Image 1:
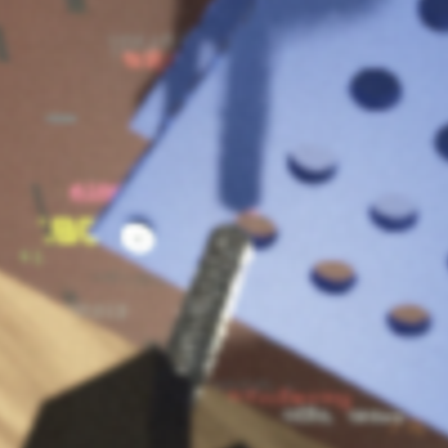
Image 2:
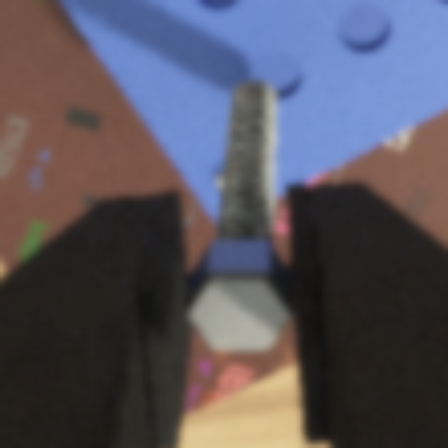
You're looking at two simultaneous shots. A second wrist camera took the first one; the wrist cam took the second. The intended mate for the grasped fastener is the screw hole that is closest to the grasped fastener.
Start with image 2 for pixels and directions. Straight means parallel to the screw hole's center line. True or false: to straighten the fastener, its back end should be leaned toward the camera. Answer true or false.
true

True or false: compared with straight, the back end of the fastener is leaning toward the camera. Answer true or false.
false

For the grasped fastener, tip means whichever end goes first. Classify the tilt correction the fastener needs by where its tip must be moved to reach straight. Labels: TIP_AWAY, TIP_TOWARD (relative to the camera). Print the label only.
TIP_AWAY

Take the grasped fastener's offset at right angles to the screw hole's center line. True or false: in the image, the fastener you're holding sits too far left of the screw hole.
True

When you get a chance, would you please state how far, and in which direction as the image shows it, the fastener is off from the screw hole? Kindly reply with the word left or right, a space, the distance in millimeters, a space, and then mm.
left 2.9 mm

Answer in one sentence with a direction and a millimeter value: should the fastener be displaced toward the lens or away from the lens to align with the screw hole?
It should be displaced 1.3 mm toward the lens.

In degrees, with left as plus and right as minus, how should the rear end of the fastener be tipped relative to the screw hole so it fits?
-2°
